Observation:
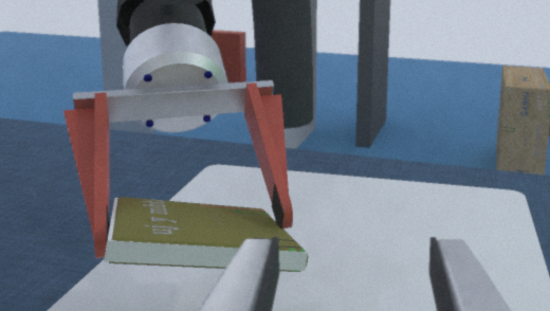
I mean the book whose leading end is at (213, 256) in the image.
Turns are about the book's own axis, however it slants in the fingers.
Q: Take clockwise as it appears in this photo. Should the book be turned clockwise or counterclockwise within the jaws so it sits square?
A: Counterclockwise
